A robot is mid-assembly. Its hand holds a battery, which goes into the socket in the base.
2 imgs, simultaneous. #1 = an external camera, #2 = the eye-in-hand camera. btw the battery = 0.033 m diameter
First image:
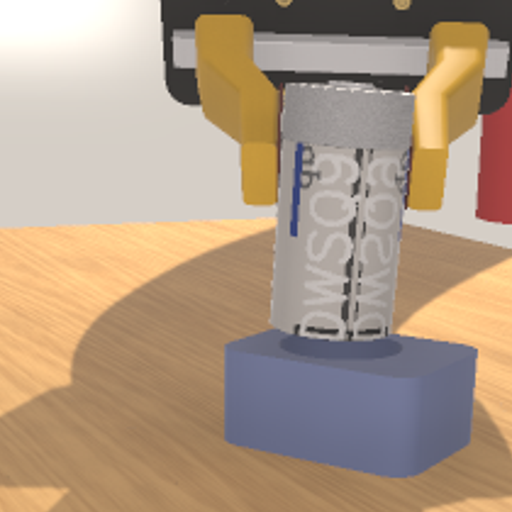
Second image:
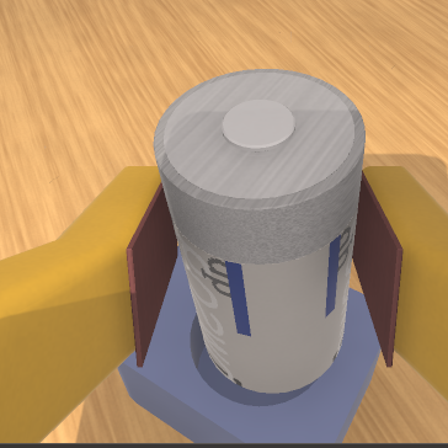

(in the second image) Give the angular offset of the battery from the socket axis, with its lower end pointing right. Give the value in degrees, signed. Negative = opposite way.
3

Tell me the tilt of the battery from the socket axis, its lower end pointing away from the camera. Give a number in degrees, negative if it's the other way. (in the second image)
0

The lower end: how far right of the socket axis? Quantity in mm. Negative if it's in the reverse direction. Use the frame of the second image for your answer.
3.0

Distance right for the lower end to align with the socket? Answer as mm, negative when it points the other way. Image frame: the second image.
-3.0
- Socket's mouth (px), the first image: x=340, y=345
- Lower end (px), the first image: x=330, y=327
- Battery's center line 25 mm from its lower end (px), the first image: x=338, y=233
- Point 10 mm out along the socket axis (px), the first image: x=342, y=308
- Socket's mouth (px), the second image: x=260, y=334
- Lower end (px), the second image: x=273, y=323
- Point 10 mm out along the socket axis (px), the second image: x=260, y=313
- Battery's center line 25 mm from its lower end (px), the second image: x=268, y=262
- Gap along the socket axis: 4.8 mm
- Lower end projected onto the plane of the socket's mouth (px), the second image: x=273, y=333
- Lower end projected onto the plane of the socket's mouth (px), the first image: x=329, y=345

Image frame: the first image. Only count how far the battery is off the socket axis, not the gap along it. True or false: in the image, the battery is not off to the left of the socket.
False
